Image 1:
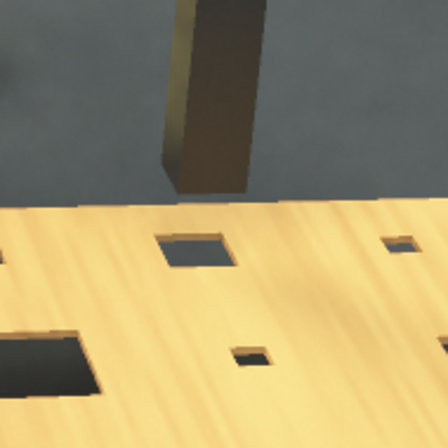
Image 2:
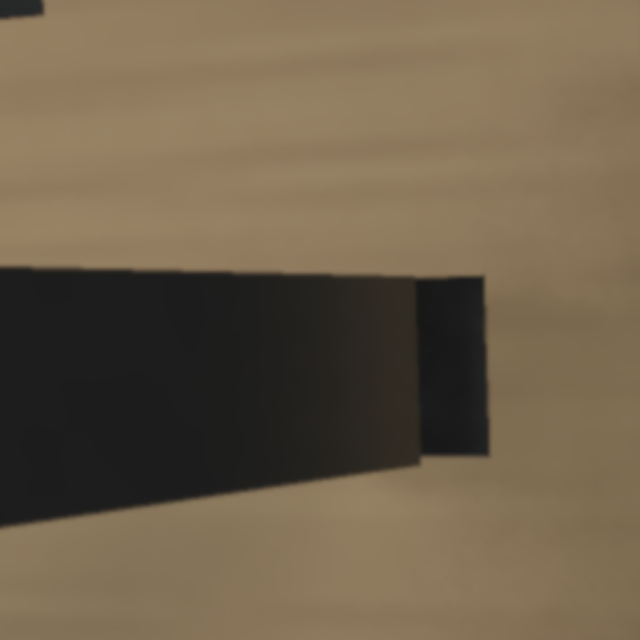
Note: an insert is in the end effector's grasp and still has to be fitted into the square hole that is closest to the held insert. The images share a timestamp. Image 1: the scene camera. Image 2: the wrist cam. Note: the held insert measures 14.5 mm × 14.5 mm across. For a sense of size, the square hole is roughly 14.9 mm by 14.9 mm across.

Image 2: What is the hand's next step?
It's lined up and straight, so slide it straight in.
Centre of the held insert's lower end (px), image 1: (203, 178)
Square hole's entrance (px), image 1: (196, 250)
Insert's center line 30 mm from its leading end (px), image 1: (216, 44)
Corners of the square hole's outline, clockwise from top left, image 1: (153, 234), (221, 232), (239, 265), (169, 267)
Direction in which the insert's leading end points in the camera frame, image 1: [-0.07, 0.93, 0.37]
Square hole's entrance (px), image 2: (399, 367)
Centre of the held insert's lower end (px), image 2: (328, 372)
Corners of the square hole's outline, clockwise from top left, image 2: (312, 281), (484, 274), (490, 457), (317, 457)
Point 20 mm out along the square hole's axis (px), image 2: (309, 373)
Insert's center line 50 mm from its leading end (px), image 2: (31, 389)
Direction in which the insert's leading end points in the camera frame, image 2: [0.53, 0.01, 0.85]
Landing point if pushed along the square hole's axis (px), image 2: (401, 367)
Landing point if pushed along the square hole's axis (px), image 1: (195, 249)
